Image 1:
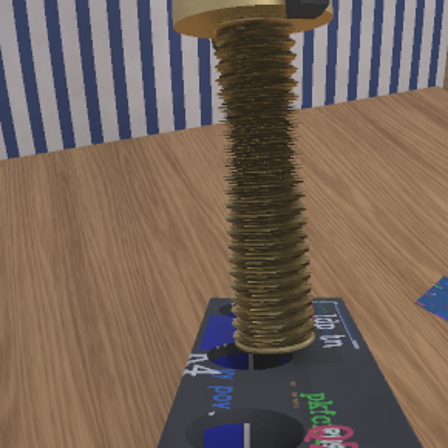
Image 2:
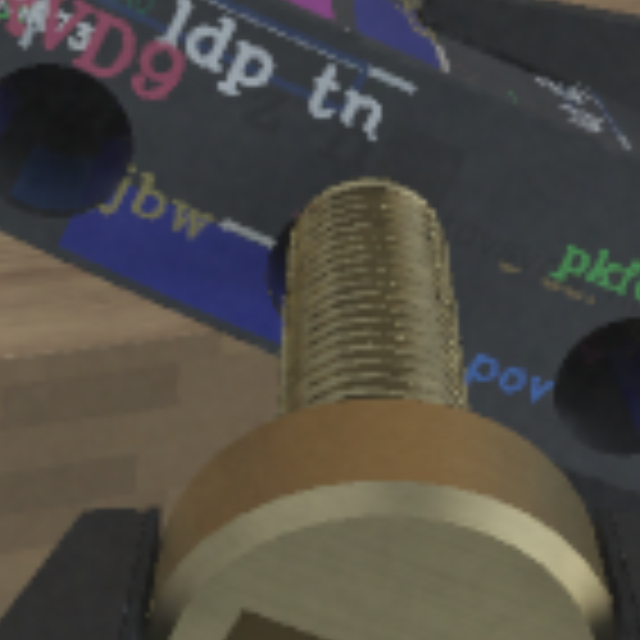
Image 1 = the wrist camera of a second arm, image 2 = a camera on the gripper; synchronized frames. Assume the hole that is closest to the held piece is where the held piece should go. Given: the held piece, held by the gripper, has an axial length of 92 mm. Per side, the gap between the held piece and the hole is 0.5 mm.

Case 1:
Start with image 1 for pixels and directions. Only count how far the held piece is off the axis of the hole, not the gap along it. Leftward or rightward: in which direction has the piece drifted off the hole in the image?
Rightward

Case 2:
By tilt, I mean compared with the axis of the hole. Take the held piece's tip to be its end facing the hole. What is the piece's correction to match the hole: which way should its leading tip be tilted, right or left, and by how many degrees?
Left, 4 degrees
